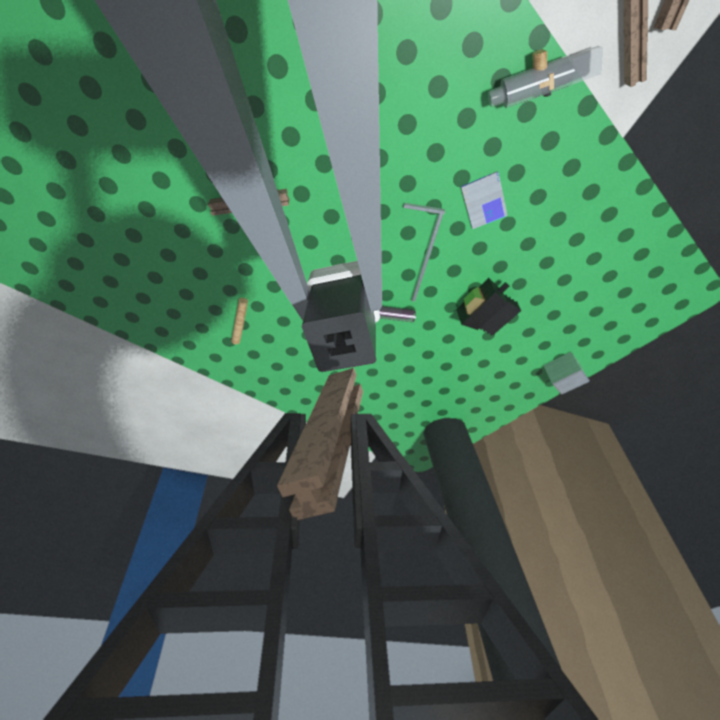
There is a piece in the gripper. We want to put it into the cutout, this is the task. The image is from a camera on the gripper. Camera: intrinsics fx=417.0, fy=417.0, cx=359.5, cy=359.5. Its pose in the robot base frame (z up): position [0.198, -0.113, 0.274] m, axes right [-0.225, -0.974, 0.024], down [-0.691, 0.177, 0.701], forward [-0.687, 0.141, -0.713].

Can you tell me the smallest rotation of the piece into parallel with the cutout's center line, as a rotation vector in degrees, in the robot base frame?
[1, -18, 0]

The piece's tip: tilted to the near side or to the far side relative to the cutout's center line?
Far side

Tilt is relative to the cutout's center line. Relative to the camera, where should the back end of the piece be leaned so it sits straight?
Away from the camera
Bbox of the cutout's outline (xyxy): [324, 331, 355, 356]
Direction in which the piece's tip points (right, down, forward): [0.11, -0.35, 0.93]
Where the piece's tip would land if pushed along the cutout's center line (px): (348, 350)

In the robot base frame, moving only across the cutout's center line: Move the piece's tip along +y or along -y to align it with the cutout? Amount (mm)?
2.0 mm +y

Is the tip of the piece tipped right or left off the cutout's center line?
Right
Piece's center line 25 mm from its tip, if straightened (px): (341, 449)
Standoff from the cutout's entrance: 16.0 mm

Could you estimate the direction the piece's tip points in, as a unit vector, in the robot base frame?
[-0.42, -0.03, -0.90]
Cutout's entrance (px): (339, 344)
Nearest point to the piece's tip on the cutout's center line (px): (336, 376)

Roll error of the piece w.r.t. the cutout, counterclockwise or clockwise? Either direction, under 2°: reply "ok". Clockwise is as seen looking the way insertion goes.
Counterclockwise

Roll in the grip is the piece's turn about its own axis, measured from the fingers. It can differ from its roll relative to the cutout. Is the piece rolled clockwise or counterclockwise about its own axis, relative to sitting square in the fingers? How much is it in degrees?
22.9° counterclockwise

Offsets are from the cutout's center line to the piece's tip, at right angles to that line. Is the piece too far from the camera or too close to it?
Too far from the camera, by 2.4 mm.
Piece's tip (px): (345, 383)
